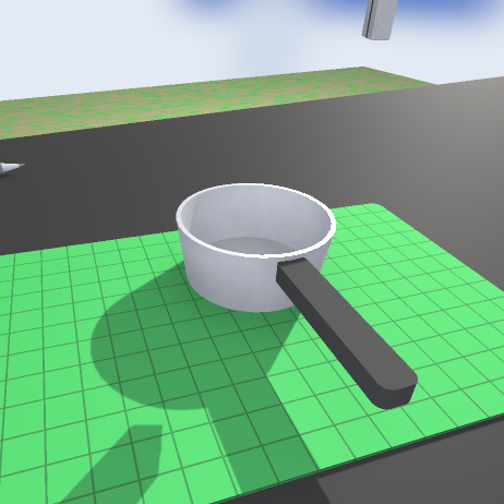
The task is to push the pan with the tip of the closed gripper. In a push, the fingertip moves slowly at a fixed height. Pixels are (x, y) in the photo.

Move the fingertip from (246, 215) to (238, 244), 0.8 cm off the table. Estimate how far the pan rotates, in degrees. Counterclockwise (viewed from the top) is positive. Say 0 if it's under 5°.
12
